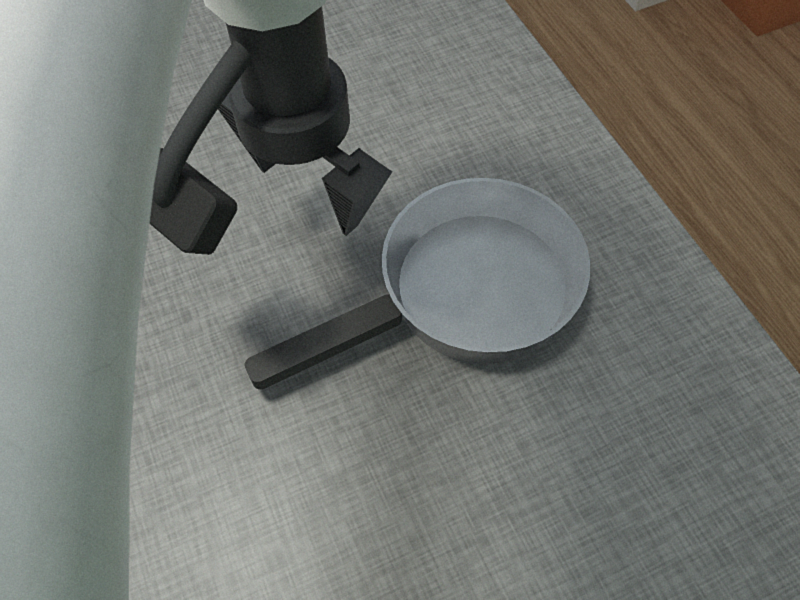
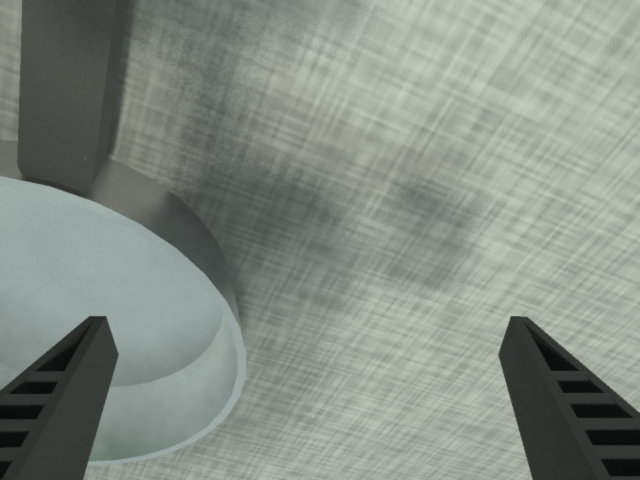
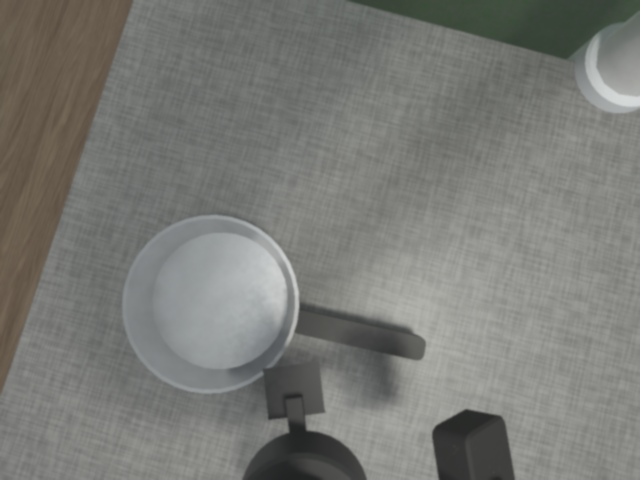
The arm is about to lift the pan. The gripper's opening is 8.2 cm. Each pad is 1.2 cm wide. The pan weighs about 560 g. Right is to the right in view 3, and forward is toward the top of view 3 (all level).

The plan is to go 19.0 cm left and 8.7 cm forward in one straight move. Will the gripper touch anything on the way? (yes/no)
no
